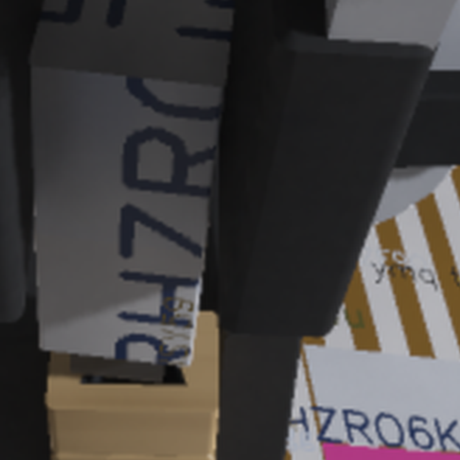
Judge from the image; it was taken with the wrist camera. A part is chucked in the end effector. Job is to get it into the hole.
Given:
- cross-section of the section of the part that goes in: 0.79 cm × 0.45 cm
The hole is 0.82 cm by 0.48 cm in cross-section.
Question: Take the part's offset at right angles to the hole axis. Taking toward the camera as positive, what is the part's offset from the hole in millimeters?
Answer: 0.9 mm

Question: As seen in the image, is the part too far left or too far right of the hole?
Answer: Too far left

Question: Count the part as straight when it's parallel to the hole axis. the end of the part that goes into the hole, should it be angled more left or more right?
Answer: right

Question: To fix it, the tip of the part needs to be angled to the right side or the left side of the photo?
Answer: It needs to be angled to the right side.

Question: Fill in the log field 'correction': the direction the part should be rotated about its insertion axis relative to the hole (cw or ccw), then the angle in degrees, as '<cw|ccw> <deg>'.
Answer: ccw 5

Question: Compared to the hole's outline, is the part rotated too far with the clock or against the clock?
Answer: with
